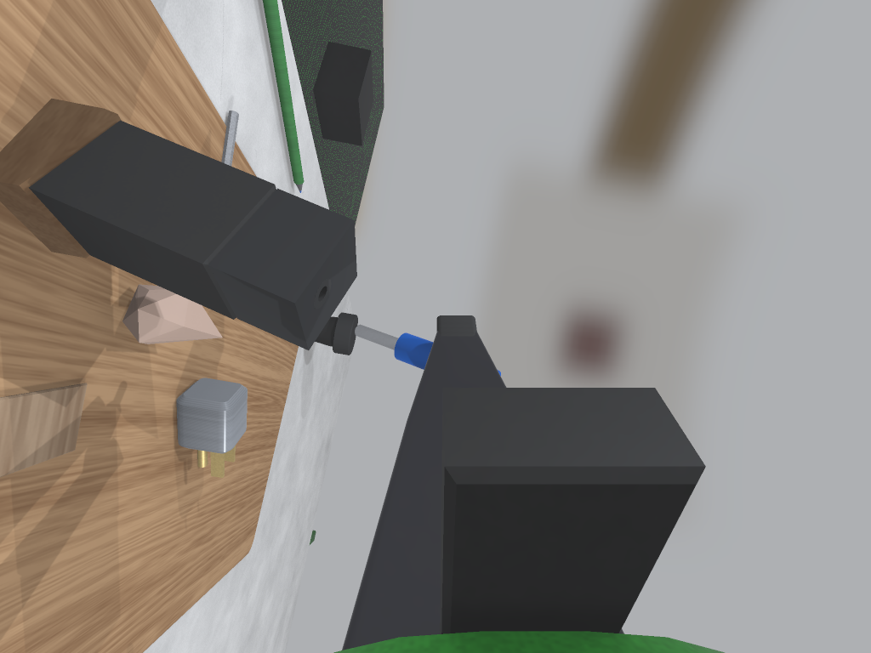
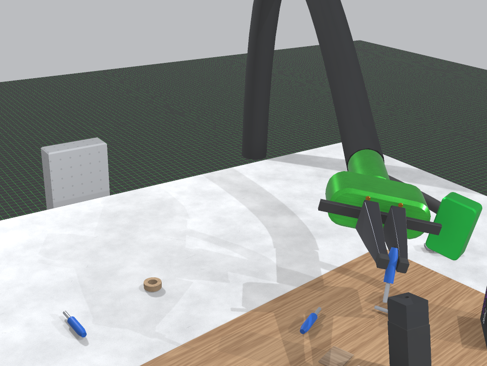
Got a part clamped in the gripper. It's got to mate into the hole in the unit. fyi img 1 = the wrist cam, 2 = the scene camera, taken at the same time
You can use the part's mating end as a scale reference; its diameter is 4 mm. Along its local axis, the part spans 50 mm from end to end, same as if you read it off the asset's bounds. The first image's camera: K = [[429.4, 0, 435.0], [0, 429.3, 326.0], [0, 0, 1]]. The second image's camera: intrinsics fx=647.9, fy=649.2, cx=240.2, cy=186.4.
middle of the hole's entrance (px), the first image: (322, 293)
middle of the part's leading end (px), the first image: (357, 329)
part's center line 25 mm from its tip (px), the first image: (421, 353)
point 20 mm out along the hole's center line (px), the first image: (393, 324)
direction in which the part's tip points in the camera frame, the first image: [-0.86, -0.28, 0.43]
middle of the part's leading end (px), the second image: (384, 302)
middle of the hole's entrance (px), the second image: (406, 297)
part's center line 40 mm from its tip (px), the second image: (392, 258)
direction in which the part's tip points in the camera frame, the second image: [-0.20, 0.98, -0.09]
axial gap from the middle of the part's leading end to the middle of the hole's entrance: 4.1 mm
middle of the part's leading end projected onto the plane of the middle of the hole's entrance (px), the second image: (384, 307)
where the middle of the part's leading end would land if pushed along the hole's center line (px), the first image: (346, 324)

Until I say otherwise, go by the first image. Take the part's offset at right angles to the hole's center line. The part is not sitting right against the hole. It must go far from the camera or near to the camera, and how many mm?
Near to the camera, by 32.2 mm.

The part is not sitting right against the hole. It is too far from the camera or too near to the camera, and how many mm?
Too far from the camera, by 32.2 mm.

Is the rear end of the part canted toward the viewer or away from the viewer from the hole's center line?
toward

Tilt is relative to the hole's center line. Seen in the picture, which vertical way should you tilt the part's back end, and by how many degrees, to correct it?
Down, 3°

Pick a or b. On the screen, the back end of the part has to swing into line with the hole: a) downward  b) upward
a

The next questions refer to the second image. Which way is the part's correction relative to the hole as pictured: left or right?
Right

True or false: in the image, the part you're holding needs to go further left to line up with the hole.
False

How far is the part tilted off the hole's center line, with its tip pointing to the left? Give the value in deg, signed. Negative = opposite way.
+13

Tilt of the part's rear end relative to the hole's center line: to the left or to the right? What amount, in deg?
right, 13 degrees
